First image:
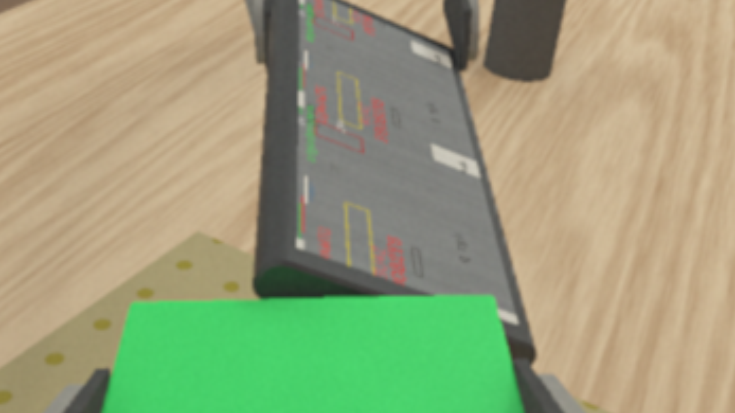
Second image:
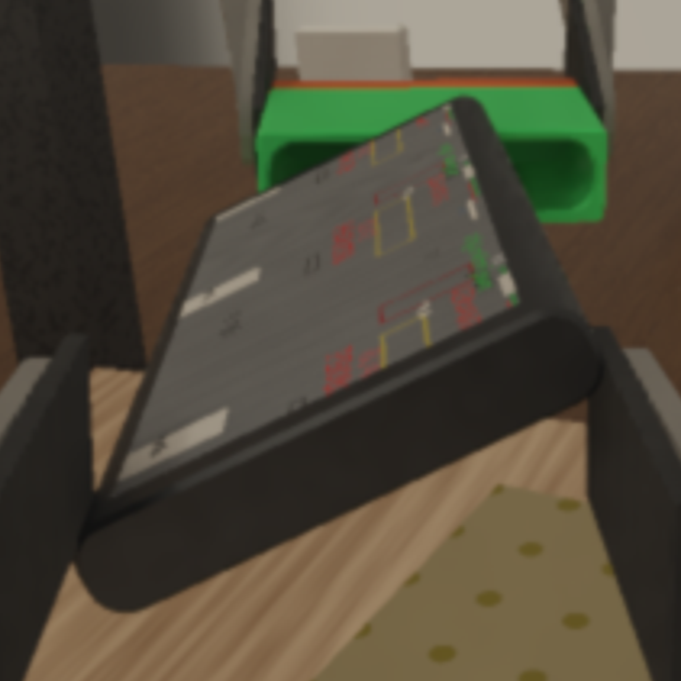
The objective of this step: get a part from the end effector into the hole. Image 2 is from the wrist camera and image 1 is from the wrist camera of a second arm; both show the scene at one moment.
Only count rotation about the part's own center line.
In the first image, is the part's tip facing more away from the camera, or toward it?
toward
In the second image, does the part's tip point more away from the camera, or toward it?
away
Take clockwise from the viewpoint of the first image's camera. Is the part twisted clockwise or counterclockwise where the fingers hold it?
clockwise
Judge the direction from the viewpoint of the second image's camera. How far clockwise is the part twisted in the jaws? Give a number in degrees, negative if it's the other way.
-25.8
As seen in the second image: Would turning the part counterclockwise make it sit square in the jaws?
no
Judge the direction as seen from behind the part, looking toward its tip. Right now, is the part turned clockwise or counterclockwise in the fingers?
counterclockwise
